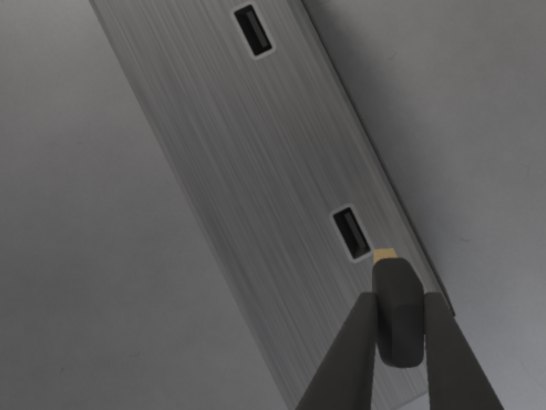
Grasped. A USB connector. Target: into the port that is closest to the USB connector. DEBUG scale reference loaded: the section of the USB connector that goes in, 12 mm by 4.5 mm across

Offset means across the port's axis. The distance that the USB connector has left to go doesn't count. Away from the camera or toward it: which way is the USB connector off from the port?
away
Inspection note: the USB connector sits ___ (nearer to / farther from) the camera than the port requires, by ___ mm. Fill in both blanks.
Farther from, 4 mm
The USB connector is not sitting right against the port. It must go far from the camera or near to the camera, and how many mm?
Near to the camera, by 4 mm.
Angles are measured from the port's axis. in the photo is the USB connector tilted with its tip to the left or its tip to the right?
left
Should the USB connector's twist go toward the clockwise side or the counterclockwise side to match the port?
counterclockwise
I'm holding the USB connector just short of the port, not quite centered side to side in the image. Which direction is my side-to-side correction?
Leftward.
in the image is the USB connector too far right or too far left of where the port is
too far right
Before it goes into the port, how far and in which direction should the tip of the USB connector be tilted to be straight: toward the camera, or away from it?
2° toward the camera
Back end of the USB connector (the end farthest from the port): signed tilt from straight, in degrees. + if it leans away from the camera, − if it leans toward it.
-2°
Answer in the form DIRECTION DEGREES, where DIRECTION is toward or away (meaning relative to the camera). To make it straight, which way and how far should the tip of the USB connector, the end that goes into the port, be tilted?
toward 2
